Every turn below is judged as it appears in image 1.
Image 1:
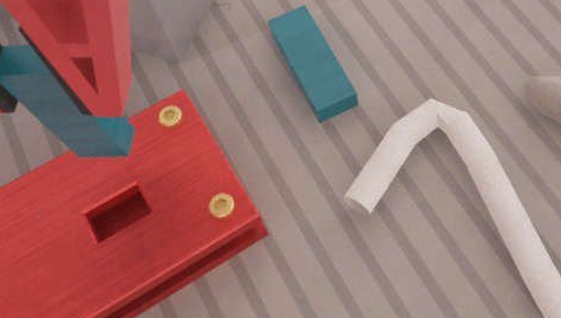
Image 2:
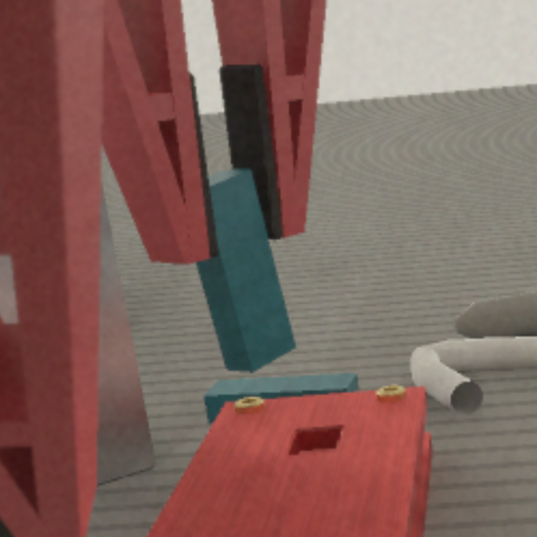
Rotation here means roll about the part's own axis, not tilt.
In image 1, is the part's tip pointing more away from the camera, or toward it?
away
